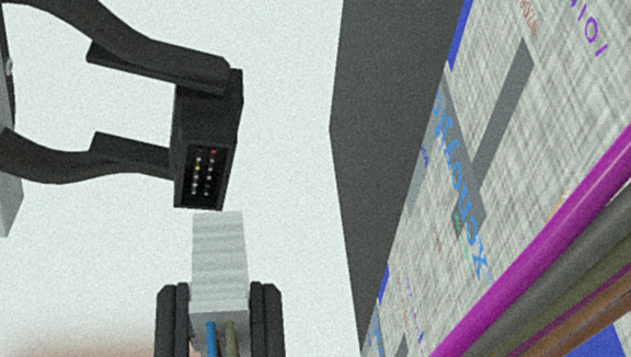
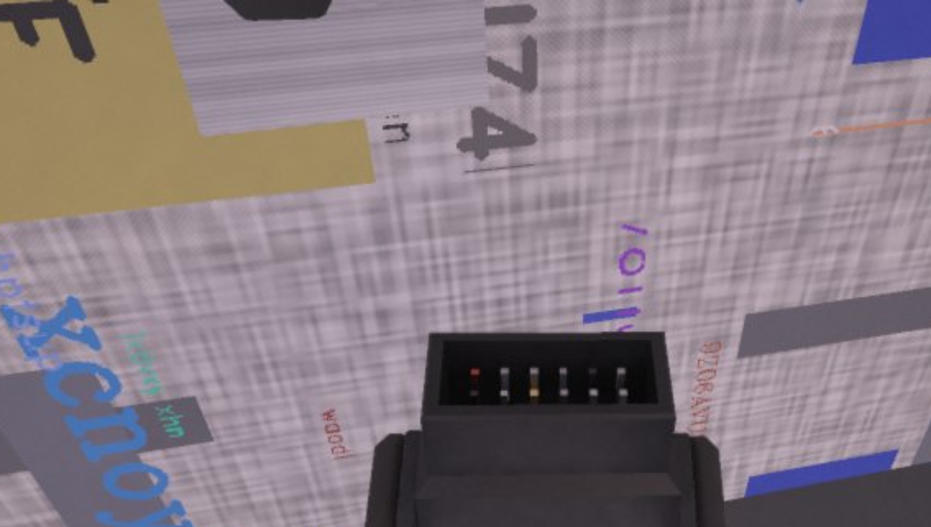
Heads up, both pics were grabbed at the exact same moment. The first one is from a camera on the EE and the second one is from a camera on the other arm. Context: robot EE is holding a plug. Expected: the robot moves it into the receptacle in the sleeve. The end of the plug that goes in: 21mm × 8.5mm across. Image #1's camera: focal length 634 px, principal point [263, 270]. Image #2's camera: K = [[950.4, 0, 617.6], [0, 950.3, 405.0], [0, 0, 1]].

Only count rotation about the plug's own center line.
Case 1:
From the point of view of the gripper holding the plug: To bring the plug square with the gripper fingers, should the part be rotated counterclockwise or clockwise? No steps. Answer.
clockwise
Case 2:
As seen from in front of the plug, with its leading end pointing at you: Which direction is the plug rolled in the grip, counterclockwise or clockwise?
clockwise
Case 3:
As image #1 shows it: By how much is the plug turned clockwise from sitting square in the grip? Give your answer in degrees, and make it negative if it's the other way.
-5
